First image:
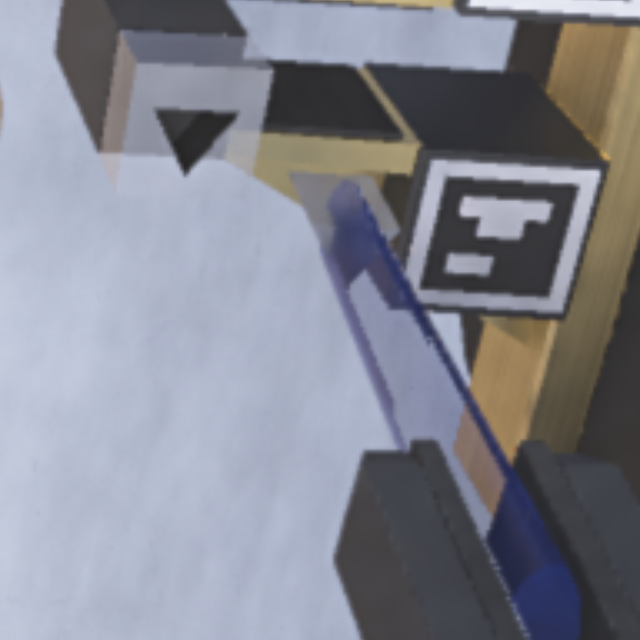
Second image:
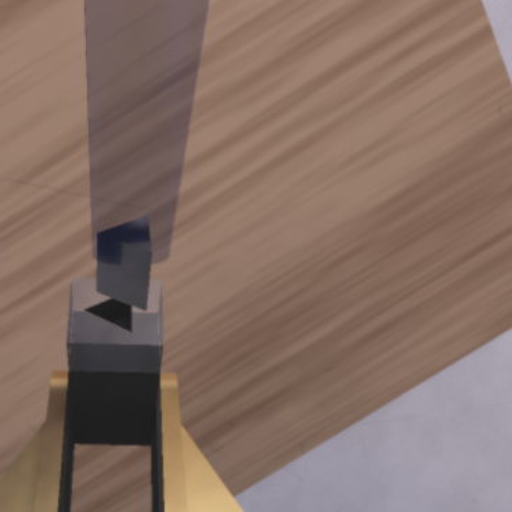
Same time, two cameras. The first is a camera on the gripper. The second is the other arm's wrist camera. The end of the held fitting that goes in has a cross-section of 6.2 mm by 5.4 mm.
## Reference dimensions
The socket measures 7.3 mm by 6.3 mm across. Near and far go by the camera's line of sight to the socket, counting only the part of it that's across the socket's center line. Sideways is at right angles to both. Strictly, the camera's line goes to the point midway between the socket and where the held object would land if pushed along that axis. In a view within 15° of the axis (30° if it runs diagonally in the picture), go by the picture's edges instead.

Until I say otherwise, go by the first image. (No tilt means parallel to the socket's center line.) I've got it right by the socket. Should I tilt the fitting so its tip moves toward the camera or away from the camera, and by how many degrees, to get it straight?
Tip toward the camera, 4°

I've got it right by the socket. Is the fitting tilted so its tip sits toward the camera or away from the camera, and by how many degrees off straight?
Tip away from the camera, 4°

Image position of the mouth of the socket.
(193, 132)

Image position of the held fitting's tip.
(326, 193)

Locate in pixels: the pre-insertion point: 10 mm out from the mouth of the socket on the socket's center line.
(227, 196)

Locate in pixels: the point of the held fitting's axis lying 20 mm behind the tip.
(396, 344)

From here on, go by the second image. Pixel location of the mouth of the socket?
(115, 310)

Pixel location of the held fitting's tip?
(128, 292)

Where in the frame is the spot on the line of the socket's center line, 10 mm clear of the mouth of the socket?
(117, 254)

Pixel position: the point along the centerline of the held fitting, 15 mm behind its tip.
(136, 171)

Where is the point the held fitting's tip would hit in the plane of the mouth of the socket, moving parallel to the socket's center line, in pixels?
(125, 353)

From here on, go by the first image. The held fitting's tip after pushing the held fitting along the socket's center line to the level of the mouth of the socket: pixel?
(280, 122)
